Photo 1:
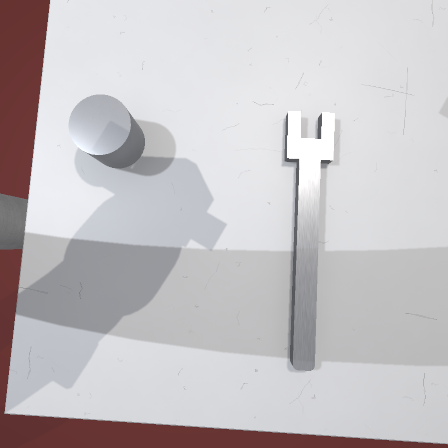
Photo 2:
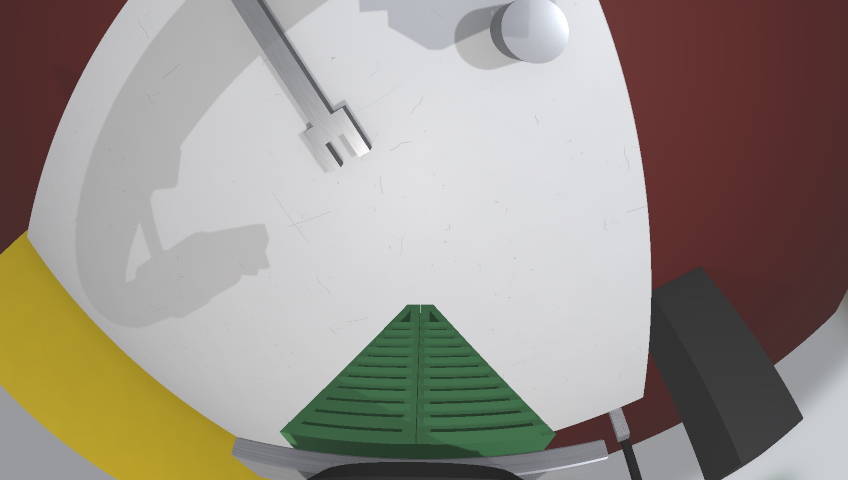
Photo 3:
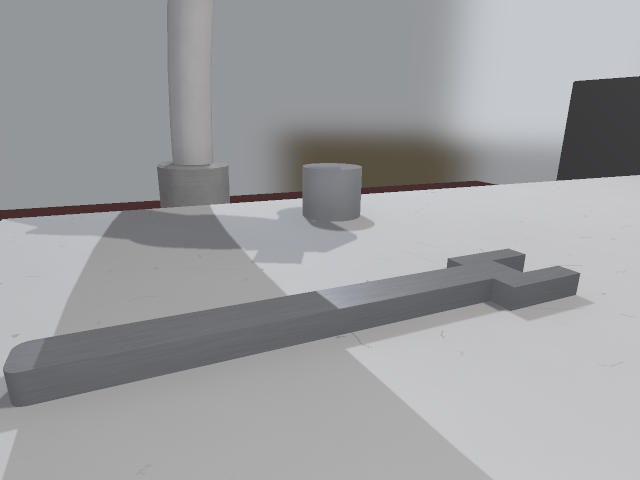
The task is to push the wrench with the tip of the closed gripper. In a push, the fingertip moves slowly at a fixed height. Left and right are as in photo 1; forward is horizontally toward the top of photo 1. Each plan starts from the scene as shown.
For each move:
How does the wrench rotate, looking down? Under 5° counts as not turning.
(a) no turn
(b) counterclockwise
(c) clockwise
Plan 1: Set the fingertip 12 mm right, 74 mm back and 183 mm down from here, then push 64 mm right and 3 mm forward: c
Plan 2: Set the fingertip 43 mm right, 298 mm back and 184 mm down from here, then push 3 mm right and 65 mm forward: a
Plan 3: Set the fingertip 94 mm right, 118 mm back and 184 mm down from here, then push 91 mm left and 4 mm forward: b
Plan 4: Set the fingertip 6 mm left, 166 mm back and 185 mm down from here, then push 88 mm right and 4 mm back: b
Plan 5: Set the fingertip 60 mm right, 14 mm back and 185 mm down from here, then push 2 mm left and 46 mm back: a
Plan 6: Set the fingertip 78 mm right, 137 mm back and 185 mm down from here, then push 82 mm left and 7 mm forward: c
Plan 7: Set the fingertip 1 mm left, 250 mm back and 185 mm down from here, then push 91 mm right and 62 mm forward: b
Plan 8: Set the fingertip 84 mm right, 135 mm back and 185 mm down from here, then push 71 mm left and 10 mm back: c
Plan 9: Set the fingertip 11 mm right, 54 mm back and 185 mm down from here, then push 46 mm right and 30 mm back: c
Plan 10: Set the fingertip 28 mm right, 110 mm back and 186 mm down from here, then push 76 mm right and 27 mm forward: c
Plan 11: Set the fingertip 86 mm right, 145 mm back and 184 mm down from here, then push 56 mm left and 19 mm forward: c
